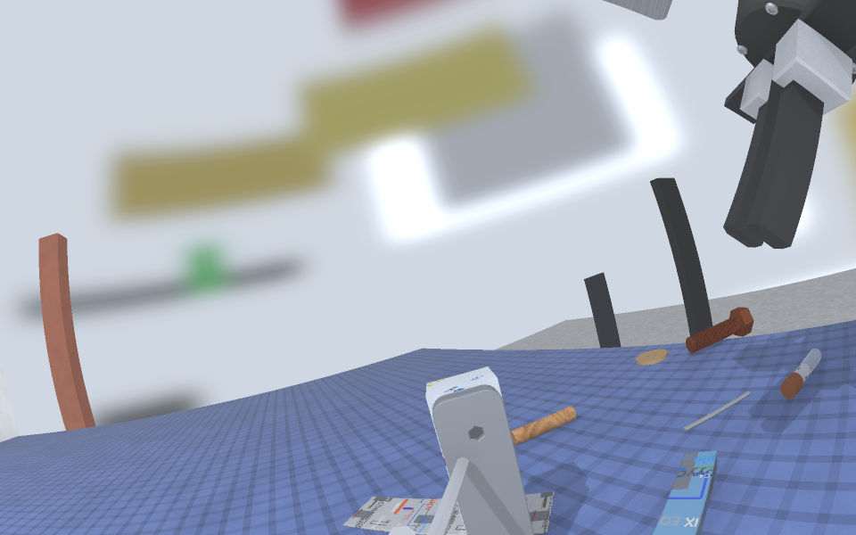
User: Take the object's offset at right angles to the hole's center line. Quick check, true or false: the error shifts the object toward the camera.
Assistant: False

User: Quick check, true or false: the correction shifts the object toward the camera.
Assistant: True

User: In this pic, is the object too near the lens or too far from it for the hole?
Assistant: Too far

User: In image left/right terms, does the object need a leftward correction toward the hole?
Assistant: No

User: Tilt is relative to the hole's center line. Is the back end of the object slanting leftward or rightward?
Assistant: It slants leftward.

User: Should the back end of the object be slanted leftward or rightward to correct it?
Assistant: It should be slanted rightward.

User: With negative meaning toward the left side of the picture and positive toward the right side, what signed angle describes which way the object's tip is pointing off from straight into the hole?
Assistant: +14°

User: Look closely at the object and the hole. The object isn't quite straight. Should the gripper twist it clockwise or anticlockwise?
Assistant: anticlockwise

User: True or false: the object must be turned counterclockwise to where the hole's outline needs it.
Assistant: True

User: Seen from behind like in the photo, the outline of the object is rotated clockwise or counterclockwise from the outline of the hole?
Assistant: clockwise
